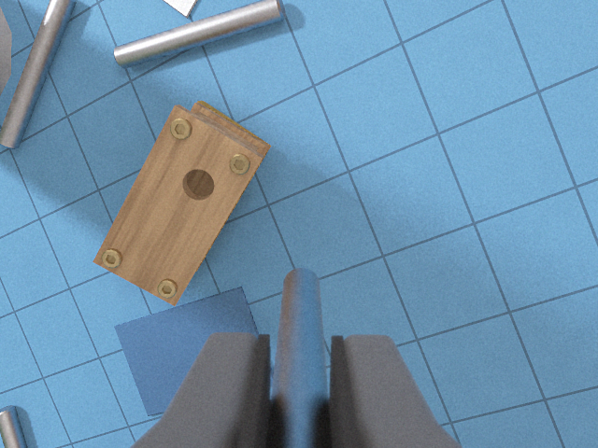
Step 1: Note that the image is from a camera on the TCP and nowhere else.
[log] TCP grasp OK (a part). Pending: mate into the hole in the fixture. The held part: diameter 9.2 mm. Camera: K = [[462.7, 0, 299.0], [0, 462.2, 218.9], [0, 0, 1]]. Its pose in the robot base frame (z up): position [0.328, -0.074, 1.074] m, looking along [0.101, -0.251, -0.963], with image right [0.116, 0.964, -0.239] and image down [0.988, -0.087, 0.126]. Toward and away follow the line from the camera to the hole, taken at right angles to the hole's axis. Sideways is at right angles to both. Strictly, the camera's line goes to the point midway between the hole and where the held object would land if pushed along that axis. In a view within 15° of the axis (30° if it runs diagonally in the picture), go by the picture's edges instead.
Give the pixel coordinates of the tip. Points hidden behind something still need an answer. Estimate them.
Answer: [301, 283]

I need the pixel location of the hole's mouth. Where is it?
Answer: [198, 184]

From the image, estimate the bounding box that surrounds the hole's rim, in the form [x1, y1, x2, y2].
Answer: [182, 169, 214, 200]

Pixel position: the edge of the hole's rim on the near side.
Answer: [204, 170]

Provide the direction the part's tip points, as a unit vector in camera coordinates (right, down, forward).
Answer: [0.01, -0.27, 0.96]

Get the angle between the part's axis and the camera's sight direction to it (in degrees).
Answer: 24°

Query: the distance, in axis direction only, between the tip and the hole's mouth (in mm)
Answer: 45.5 mm

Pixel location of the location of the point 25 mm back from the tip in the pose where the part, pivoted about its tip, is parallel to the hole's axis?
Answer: [300, 333]

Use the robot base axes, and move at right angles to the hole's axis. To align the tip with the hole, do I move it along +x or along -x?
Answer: -x

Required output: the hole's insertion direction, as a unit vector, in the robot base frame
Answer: [-0.17, -0.21, -0.96]

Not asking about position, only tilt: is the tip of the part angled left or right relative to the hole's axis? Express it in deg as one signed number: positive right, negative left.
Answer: 0

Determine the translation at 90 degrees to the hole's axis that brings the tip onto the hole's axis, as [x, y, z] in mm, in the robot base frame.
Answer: [-19.8, -31.7, 10.4]

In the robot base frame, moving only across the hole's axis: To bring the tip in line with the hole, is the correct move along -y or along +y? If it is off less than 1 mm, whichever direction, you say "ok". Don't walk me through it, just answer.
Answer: -y

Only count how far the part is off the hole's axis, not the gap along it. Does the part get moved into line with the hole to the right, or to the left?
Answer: left
